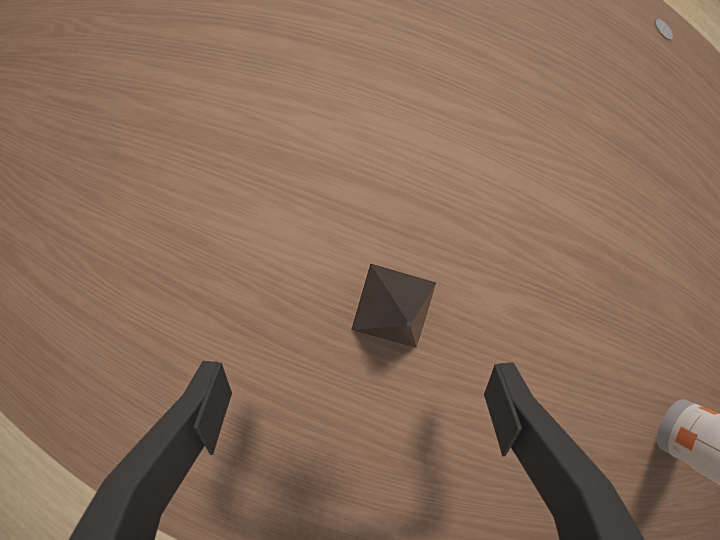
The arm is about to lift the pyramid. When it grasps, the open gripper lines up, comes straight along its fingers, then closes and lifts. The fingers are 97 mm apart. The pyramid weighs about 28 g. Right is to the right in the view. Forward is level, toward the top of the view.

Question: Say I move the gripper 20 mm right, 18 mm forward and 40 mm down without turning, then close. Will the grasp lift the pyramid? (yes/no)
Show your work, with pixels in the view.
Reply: Open fingertips: (296, 317) and (499, 316)
Their height above the table: 34 mm
Way in: clear.
The fingers overlap it by 18 mm from their tips.
Width at the pads: 20 mm
Once gripped, the pads press on it about 25° from head-on.
Weight: about 28 g
Center of mass: (397, 309)
The pads can hold that.
Answer: yes

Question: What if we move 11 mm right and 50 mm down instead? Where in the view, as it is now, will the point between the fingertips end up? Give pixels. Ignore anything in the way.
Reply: (381, 351)

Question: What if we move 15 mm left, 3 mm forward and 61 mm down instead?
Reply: (329, 340)

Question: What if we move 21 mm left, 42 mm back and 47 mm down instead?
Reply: (316, 429)

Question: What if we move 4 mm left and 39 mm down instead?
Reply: (348, 356)

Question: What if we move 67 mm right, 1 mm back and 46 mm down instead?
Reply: (490, 351)

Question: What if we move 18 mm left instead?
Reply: (308, 383)

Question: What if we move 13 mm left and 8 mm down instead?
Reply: (322, 376)
